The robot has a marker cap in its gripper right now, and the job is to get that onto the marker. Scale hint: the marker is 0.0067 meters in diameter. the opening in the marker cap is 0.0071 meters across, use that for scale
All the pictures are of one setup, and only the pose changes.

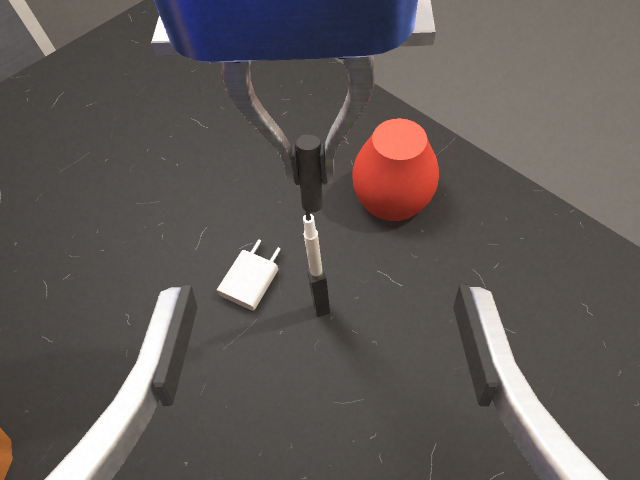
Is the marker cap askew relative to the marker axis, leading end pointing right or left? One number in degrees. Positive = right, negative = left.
-2.6

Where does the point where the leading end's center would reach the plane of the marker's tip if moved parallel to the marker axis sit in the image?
[313, 215]

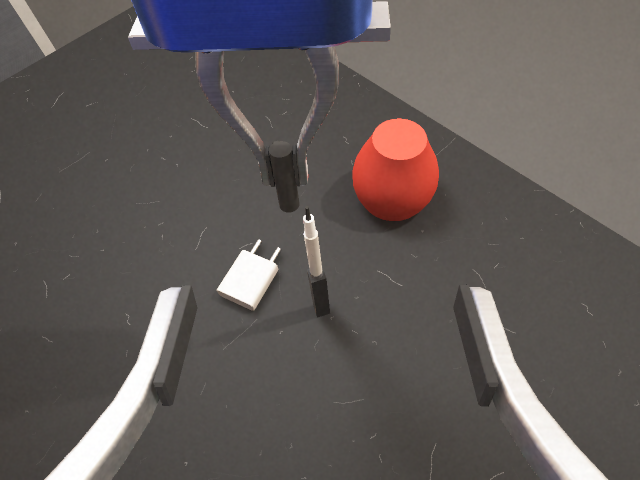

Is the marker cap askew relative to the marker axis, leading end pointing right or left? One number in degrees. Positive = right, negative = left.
-1.1

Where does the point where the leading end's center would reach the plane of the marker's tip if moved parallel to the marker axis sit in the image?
[289, 207]

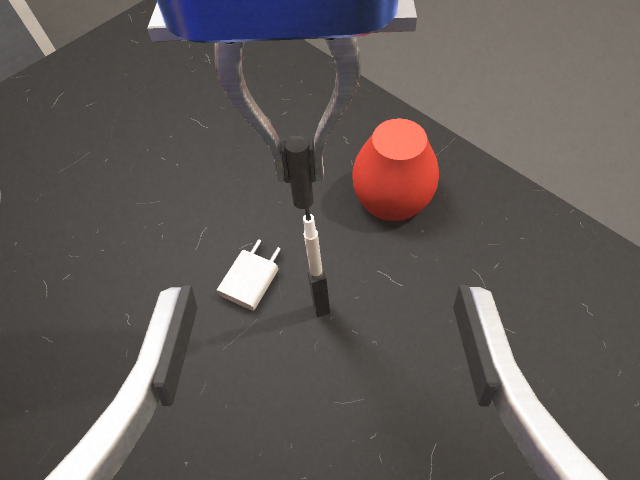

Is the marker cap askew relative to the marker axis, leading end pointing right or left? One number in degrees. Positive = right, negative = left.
-1.5

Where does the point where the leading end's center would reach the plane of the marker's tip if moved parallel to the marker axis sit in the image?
[304, 207]

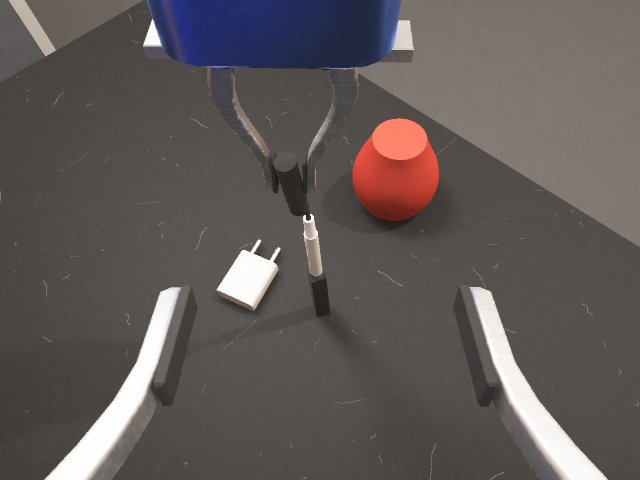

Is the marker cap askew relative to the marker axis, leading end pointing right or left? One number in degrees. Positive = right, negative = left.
4.3

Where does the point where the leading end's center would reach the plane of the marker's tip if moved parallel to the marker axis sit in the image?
[299, 209]

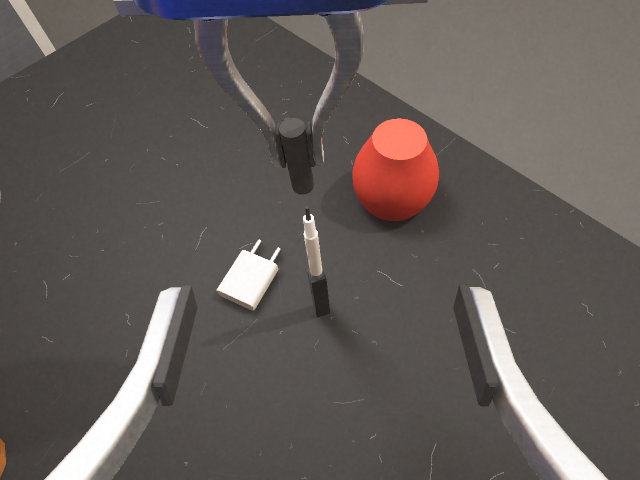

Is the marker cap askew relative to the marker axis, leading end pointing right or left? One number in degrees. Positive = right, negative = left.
1.5

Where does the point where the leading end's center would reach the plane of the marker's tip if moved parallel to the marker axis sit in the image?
[307, 215]

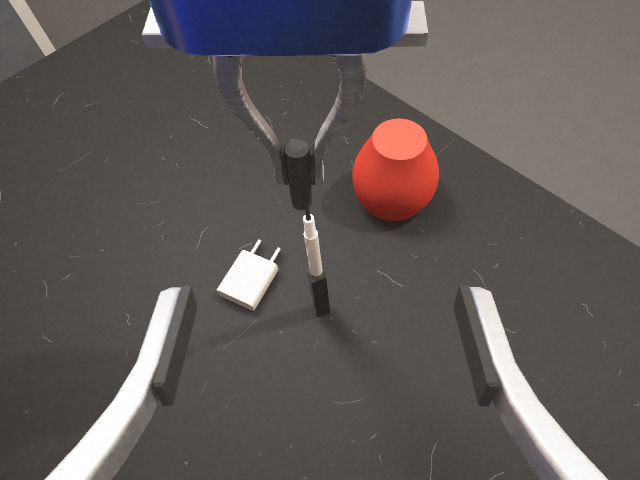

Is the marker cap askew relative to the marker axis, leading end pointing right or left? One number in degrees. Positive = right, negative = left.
-2.2

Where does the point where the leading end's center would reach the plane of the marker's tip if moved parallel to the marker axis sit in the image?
[303, 212]
